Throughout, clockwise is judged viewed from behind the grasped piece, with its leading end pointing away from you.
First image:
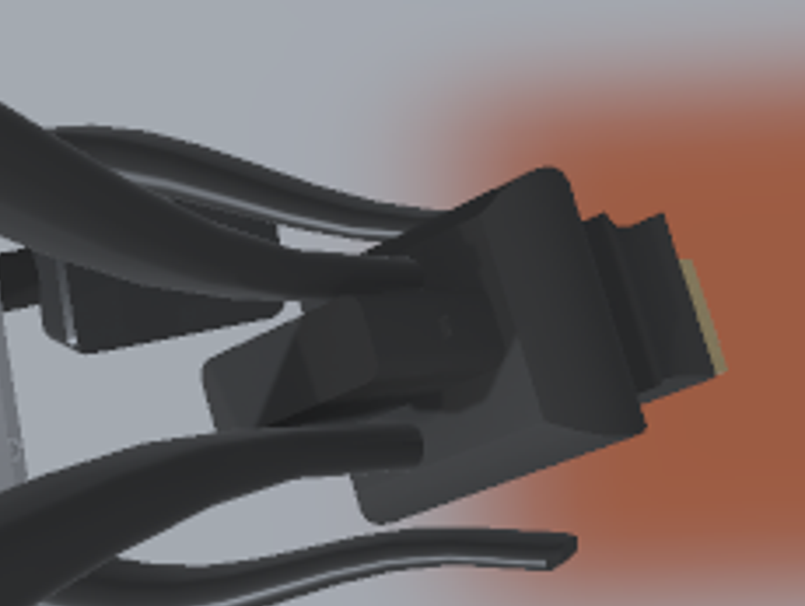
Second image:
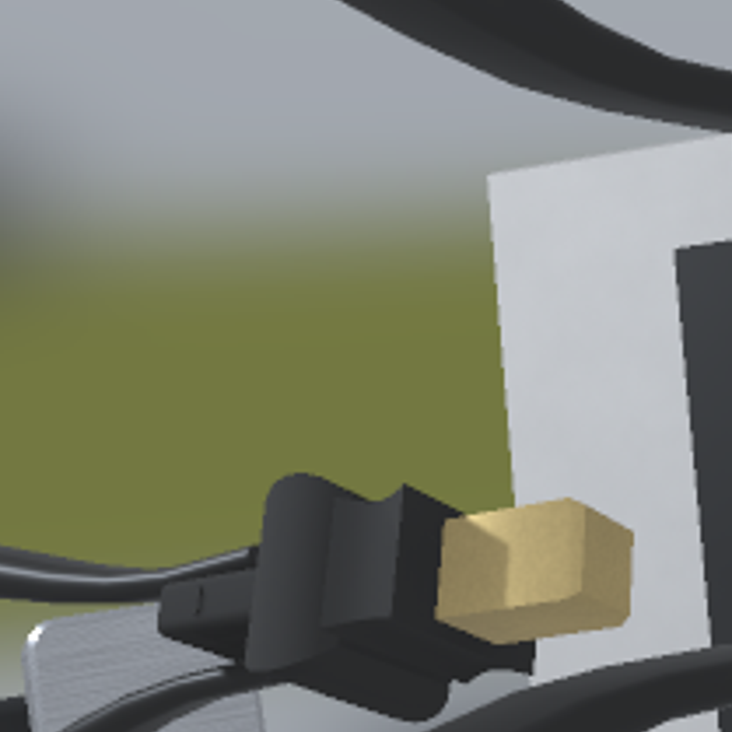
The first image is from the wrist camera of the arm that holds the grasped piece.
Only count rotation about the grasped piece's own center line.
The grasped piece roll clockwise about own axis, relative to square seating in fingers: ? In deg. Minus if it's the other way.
-18.3

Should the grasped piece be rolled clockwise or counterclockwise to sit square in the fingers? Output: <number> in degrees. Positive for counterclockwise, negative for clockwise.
-18.3

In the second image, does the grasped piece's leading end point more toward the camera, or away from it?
toward
